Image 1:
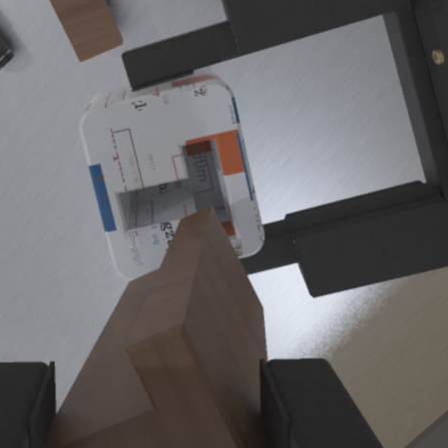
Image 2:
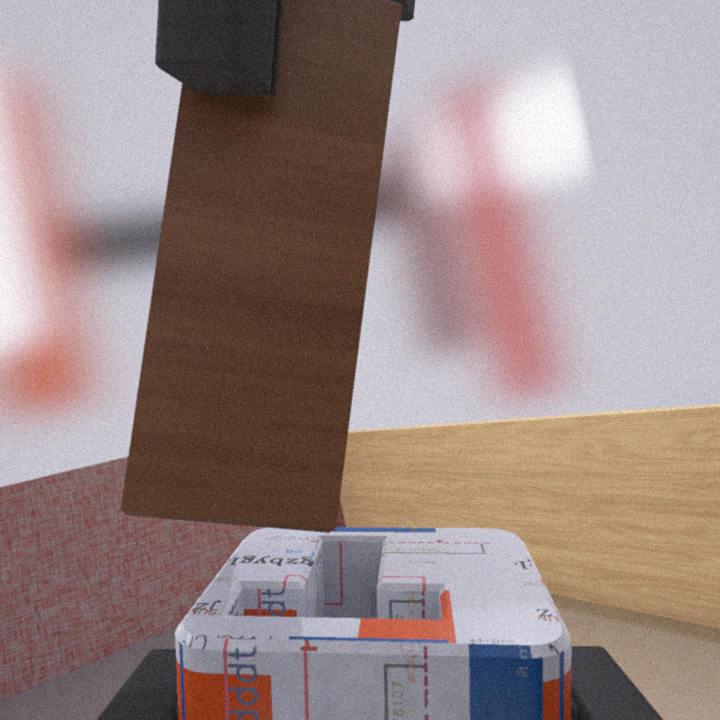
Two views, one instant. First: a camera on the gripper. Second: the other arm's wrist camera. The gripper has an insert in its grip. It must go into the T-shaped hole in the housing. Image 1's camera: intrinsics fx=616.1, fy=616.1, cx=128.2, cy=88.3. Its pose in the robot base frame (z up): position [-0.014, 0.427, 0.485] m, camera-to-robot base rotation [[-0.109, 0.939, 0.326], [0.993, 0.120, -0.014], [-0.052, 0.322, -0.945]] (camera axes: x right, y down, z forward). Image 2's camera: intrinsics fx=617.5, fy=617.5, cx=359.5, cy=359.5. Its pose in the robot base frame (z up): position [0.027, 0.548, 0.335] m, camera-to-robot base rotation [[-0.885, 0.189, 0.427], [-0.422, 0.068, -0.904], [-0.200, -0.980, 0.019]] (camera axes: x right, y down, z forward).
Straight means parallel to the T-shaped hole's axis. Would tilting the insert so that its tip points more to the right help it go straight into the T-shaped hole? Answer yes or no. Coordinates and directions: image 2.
yes
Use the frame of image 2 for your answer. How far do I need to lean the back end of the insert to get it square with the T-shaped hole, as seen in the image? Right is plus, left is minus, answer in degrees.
-9°
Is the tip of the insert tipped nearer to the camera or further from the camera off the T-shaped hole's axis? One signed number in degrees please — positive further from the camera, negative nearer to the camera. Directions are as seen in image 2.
-6
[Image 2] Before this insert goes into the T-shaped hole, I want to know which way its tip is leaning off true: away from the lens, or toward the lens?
Toward the lens
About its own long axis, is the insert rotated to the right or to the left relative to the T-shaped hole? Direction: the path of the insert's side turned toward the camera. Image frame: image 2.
right
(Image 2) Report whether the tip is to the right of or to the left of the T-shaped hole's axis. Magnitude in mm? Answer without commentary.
20.9 mm left
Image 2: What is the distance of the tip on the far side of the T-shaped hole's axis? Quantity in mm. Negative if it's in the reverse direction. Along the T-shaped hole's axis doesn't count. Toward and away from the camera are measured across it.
5.7
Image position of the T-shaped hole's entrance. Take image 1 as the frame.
(174, 201)
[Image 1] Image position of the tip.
(187, 277)
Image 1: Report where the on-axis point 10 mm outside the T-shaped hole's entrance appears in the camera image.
(176, 211)
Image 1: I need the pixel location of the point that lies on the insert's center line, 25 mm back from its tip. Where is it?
(179, 305)
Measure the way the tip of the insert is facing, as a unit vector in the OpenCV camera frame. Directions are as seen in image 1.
[0.18, -0.03, 0.98]
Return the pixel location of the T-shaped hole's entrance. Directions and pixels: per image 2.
(343, 570)
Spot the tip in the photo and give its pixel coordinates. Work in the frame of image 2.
(233, 504)
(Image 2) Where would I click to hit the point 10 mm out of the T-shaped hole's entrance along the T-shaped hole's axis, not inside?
(342, 519)
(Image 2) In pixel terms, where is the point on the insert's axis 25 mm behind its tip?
(250, 378)
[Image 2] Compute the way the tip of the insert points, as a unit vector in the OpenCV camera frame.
[-0.12, 0.99, -0.05]
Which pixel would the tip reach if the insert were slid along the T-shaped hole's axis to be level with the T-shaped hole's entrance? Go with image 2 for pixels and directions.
(236, 566)
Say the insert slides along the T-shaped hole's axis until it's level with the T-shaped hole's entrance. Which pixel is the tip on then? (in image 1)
(185, 261)
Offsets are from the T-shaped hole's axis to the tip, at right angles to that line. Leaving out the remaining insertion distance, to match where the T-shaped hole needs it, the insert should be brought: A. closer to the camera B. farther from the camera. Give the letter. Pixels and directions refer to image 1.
A
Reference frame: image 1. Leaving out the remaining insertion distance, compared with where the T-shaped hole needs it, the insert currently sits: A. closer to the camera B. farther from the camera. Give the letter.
B
